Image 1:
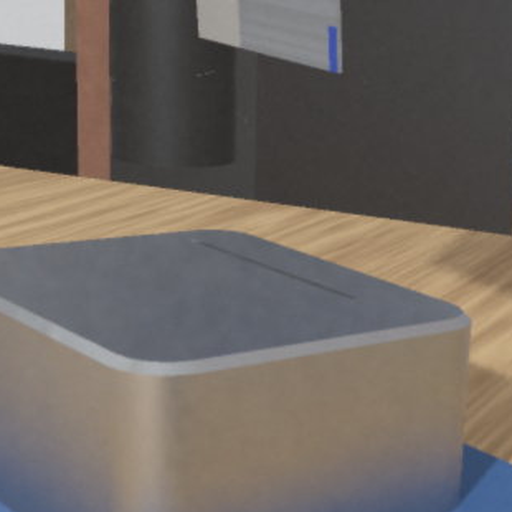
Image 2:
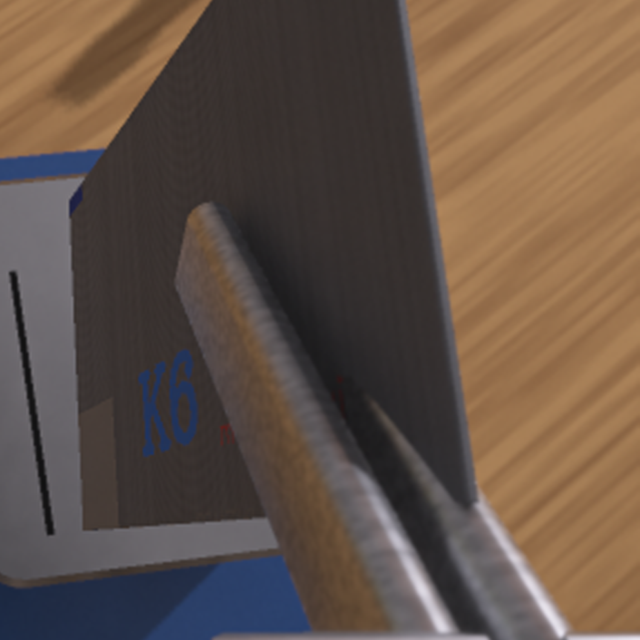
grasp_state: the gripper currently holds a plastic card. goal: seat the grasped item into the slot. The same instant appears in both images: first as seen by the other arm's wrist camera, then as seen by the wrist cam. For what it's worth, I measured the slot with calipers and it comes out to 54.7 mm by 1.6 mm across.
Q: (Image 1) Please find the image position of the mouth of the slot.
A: [267, 267]

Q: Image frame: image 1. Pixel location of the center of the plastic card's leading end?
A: [265, 54]

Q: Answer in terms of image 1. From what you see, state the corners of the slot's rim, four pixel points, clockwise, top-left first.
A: [190, 240], [197, 239], [355, 297], [348, 298]

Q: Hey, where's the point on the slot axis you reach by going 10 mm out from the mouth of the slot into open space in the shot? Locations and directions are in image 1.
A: [269, 216]

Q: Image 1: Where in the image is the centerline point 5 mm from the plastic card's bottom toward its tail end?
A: [264, 26]

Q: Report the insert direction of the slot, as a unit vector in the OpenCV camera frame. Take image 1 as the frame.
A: [-0.08, 0.95, 0.30]

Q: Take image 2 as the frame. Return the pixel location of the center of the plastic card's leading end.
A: [78, 358]

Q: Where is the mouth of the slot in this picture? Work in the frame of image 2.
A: [31, 398]

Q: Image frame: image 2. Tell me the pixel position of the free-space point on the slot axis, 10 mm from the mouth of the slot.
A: [38, 391]

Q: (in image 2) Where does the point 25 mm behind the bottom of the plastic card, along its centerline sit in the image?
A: [129, 320]

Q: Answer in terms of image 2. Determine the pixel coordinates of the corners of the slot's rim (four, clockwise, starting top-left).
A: [9, 274], [17, 274], [54, 531], [46, 532]

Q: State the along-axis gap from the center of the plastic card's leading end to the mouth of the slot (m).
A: 0.0407 m

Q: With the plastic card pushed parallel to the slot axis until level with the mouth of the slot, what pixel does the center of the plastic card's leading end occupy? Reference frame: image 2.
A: [39, 397]

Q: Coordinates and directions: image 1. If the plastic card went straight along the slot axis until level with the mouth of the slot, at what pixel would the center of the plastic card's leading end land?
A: [260, 268]

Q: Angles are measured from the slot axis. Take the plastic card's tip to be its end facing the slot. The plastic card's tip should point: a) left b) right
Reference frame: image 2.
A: b

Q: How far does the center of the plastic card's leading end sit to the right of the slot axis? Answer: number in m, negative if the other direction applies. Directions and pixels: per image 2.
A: 0.0018

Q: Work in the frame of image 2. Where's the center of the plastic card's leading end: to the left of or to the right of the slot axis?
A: Right

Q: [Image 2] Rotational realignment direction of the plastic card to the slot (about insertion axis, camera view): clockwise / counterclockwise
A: counterclockwise

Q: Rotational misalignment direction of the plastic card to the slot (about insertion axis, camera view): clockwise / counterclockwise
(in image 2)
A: clockwise

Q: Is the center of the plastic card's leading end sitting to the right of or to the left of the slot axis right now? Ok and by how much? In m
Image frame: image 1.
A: Left, 0.0014 m

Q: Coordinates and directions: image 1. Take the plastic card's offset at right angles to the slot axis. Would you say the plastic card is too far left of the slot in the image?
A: Yes

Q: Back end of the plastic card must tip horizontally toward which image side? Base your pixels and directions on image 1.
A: Right

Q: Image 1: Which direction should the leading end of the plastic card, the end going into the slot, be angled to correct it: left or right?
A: left

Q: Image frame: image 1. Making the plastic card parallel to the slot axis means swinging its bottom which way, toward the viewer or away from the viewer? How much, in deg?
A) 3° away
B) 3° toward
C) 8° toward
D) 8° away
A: B

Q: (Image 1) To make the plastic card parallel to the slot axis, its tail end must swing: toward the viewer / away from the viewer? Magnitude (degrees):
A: Away, 3°
